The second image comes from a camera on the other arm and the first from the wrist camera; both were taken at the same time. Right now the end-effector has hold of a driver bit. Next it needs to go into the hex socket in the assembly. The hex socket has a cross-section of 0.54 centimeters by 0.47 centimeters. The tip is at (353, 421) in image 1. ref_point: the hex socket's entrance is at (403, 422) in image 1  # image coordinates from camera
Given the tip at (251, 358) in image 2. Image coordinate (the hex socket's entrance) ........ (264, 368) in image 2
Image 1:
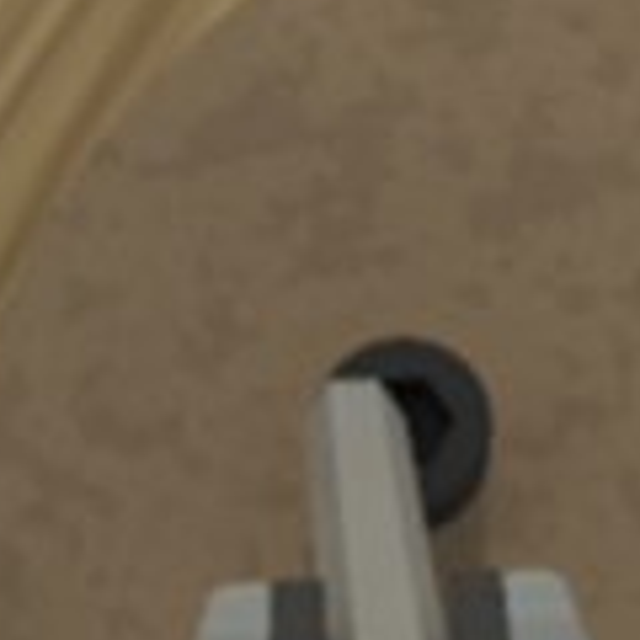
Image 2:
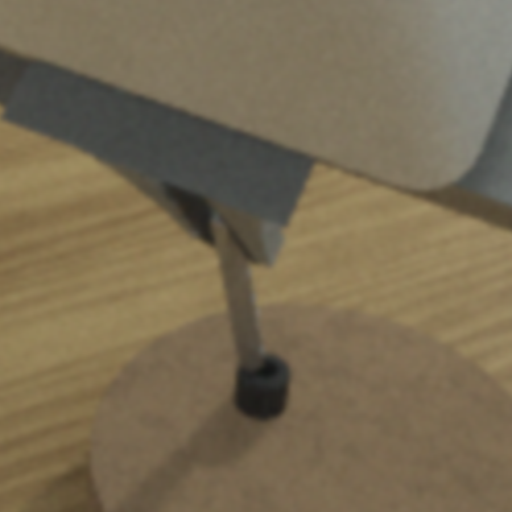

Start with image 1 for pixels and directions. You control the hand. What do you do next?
Swing the driver bit's top 3° left and 27° up in the image, pivoting on its tip. Shift the driver bit 2.5 mm right. Then slide it straight in.
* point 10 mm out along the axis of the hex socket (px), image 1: (402, 380)
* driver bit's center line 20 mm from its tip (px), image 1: (369, 538)
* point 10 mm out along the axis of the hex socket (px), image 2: (271, 321)
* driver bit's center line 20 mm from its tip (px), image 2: (241, 303)
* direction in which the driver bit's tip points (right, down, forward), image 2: [0.08, 0.63, 0.77]
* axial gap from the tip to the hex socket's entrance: 1.0 mm
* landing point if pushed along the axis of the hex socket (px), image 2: (250, 363)
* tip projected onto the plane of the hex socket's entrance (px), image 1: (354, 425)
